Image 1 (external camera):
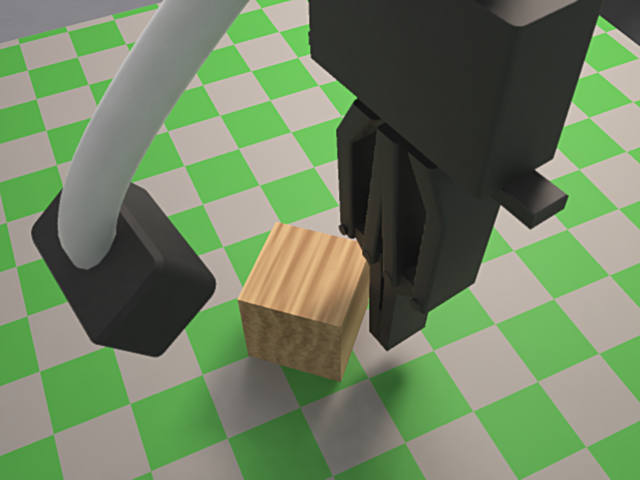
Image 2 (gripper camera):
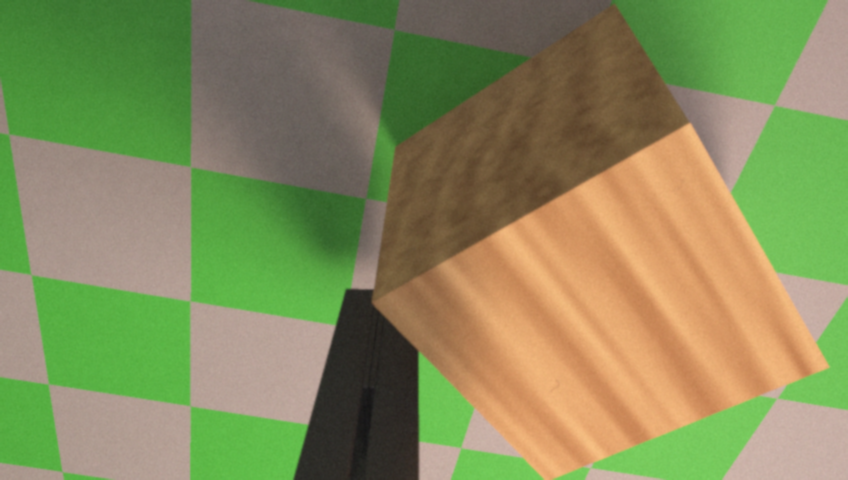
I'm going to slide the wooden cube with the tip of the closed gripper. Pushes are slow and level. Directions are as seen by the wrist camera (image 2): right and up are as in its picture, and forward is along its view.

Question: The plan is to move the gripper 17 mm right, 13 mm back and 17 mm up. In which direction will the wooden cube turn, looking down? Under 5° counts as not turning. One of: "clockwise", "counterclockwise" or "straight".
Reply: clockwise
